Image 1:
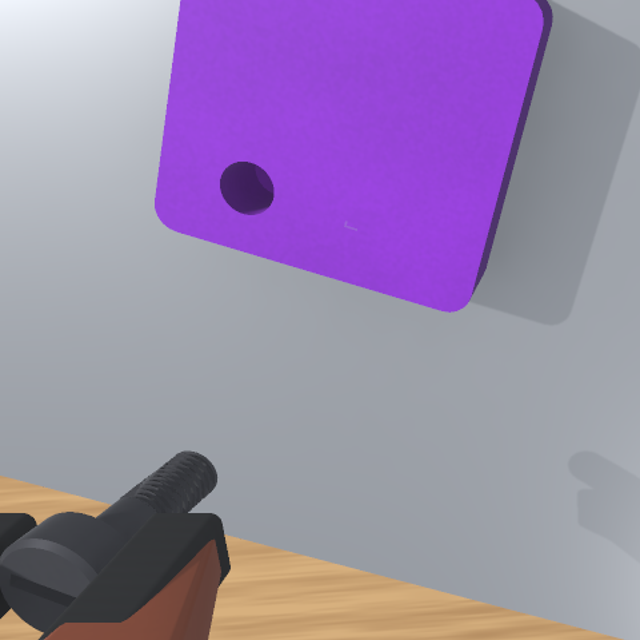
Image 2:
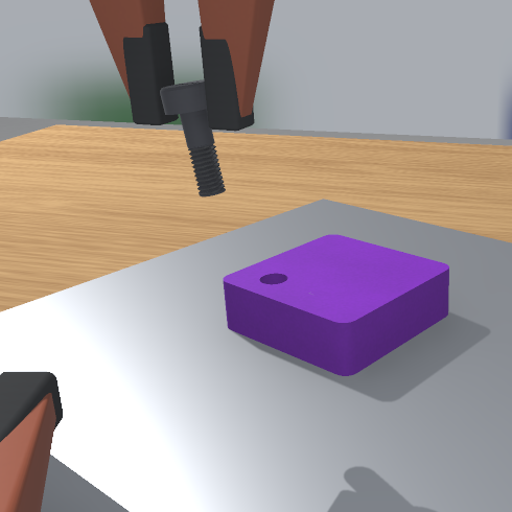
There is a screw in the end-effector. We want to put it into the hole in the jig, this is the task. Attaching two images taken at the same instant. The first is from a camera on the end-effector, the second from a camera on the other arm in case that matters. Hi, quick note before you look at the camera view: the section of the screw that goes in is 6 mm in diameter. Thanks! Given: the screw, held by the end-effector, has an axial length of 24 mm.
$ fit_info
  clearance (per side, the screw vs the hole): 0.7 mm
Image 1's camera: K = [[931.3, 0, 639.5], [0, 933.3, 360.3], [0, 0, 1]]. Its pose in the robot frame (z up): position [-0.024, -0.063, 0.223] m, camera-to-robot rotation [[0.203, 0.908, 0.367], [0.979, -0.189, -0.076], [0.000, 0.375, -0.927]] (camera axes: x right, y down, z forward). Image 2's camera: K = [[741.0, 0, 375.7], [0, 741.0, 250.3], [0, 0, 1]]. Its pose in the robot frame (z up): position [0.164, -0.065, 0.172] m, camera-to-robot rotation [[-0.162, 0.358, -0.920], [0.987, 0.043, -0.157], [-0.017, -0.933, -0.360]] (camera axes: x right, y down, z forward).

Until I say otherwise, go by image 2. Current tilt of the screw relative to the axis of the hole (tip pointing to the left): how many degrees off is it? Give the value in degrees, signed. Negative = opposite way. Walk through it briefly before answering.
Tip at (212, 193)
20 mm back along its center line: (190, 101)
If it were straight, that would be at (203, 100)
The difference has a component of 13.0 px to the left
At about 4.93 px/mm, that's 13.0 / 4.93 = 2.6 mm
Its back end leans asin(2.6 / 20) = 7° that way, so its tip points to the right
Final answer: -7

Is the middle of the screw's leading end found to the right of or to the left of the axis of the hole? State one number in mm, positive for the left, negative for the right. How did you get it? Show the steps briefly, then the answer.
Tip at (212, 193), hole at (273, 278)
Gap along the axis ≈ 31.5 mm
Pushed straight in, it lands at (225, 323)
Its miss has a component of 51.5 px to the left
Scale that way ≈ 4.08 px/mm
Offset = 51.5 / 4.08 = 12.6 mm
Final answer: +12.6

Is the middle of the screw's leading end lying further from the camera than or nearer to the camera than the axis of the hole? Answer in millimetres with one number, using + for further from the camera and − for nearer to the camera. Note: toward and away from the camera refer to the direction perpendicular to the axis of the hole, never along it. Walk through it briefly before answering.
Image 2: tip at (212, 193), hole at (273, 278)
Image 1: tip at (195, 472), hole at (247, 188)
Let g be the gap along the axis, d the offset away from image 2's camera, and s the offset to the right in image 2
s ≈ -12.6 mm
In image 2 it looks 19.5 mm out along the axis: 0.92 g + 0.39 d + 0.01 s = 19.5
In image 1 it looks 25.1 mm across the axis (down is positive): -0.99 d - 0.11 s = 25.1
Solving: g = 31.5 mm, d = -24.0 mm
Final answer: -24.0

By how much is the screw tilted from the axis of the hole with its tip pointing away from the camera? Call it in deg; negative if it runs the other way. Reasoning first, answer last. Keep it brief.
Tip at (212, 193)
20 mm back along its center line: (190, 101)
If it were straight, that would be at (203, 100)
The difference has a component of 1.2 px further from the camera
At about 0.81 px/mm, that's 1.2 / 0.81 = 1.5 mm
Its back end leans asin(1.5 / 20) = 4° that way, so its tip points nearer to the camera
Final answer: -4
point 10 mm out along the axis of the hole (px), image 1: (216, 204)
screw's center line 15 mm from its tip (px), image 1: (109, 543)
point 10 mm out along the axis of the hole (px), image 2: (271, 243)
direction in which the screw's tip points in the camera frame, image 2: [0.16, 0.94, 0.31]
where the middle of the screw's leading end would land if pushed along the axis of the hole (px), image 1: (288, 369)

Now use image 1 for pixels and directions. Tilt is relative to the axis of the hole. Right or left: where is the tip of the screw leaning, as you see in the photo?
right

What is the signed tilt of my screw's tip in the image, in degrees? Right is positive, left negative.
9°
